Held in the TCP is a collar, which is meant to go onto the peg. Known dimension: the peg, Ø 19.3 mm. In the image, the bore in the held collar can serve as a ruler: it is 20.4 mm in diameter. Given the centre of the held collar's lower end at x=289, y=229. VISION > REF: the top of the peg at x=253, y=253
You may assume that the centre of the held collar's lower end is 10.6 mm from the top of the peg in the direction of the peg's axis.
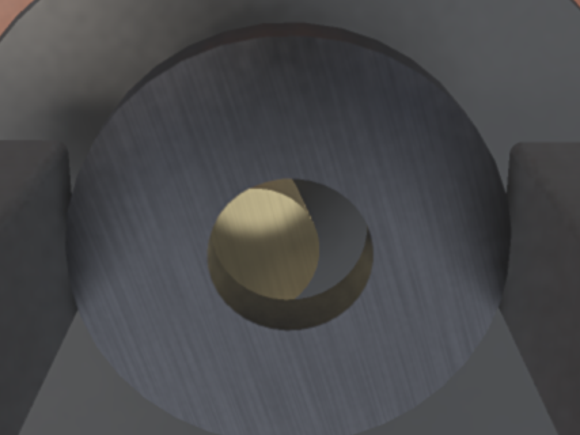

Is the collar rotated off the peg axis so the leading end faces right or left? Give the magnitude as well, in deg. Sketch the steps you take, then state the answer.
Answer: Leading end at x=289, y=229
10 mm back along its center line: x=290, y=262
If it were straight, that would be at x=300, y=258
The difference has a component of 10.2 px left
At about 8.29 px/mm, that's 10.2 / 8.29 = 1.2 mm
Its tail end leans asin(1.2 / 10) = 7° that way, so its leading end points right
Answer: 7° right

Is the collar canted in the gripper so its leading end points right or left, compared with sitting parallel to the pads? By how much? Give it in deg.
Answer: 1° left

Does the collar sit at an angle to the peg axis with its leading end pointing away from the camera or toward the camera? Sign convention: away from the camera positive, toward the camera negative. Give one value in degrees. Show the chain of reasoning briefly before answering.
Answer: If it were straight, the collar would be seen about 22° from end-on
It's seen about 23° from end-on
Its tail end leans 23 - 22 = 1° away from the camera, so its leading end points toward the camera
Answer: -1

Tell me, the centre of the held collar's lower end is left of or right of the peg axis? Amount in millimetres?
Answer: 5.7 mm right

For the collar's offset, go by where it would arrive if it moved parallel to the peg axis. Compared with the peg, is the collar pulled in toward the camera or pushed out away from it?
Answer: Pulled in

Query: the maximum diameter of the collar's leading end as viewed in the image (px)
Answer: 416

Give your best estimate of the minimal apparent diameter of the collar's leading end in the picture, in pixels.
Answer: 383

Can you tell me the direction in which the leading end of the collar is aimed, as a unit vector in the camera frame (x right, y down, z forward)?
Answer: [-0.04, -0.36, 0.93]

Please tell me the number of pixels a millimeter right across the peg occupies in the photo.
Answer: 7.0

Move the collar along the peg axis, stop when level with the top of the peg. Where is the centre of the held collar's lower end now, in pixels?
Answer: x=279, y=203
